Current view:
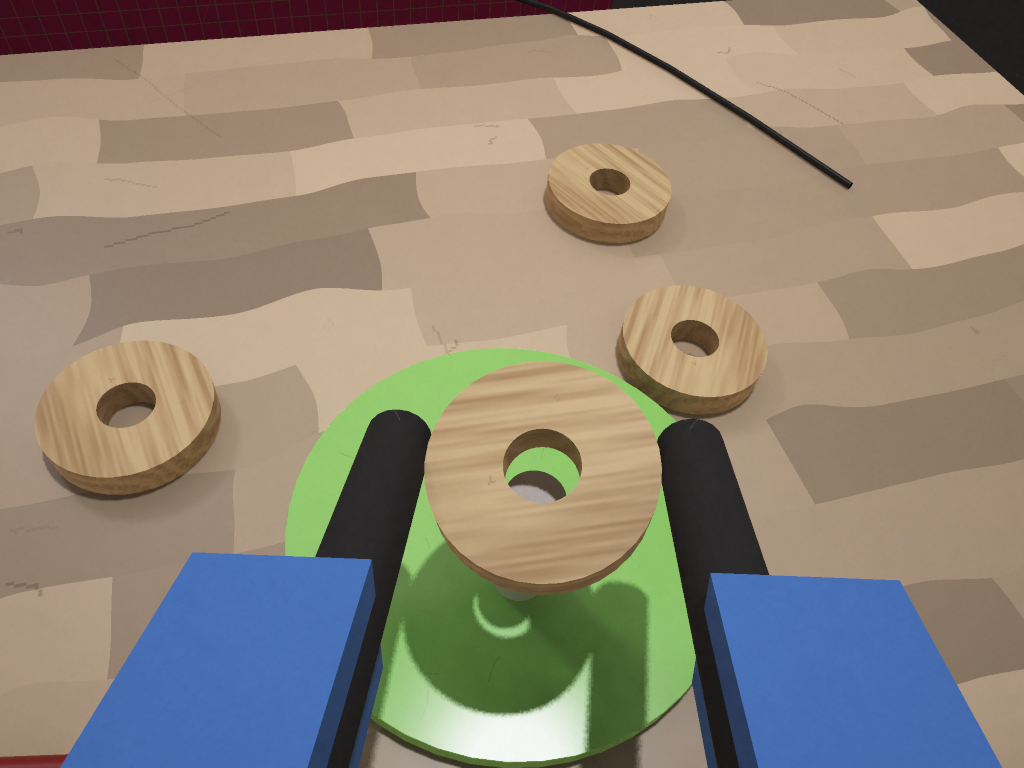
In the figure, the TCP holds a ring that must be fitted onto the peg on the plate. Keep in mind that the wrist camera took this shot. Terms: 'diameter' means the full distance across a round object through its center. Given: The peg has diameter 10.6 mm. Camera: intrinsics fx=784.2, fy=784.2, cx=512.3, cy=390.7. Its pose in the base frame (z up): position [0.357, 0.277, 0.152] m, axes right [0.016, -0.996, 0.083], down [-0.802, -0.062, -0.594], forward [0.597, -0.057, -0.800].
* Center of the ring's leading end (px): (542, 481)
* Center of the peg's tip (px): (535, 497)
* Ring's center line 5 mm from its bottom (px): (542, 470)
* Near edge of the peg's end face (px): (529, 525)
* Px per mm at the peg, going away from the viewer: 5.3
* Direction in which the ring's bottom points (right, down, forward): [0.04, 0.45, 0.89]
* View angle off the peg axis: 30°
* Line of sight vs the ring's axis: 20°
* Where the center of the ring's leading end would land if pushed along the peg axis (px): (538, 498)
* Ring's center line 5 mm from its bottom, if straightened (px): (546, 465)
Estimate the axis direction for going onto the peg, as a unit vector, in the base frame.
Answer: [0.00, 0.00, -1.00]
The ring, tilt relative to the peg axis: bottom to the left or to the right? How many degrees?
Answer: 5° right
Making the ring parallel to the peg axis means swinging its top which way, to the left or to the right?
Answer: Right
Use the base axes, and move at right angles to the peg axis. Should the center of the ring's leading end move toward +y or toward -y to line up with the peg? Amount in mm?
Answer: 0.5 mm +y
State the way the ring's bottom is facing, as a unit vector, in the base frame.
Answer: [0.18, -0.11, -0.98]
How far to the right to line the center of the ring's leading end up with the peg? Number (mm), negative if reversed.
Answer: -0.5
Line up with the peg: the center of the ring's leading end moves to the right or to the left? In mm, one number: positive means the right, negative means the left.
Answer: -0.5
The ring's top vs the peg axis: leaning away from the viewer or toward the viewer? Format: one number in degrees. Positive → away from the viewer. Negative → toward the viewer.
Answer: -11
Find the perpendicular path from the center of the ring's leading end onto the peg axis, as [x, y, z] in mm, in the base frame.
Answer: [0.0, 0.5, 0.0]
